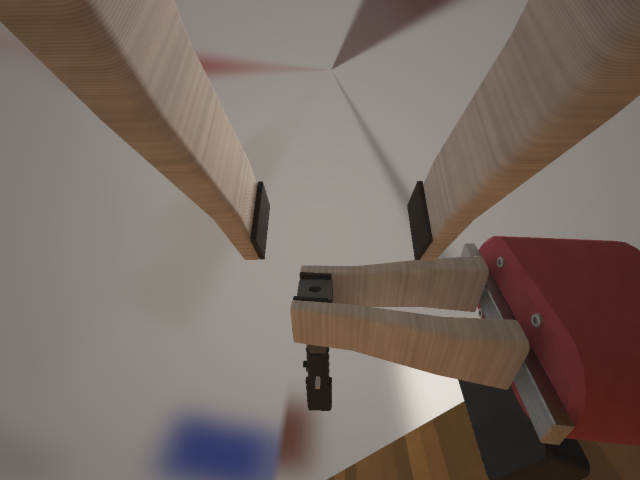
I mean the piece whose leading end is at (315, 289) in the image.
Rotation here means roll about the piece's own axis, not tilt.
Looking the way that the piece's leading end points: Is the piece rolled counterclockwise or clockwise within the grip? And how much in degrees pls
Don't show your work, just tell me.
clockwise, 5°

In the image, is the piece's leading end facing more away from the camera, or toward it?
toward
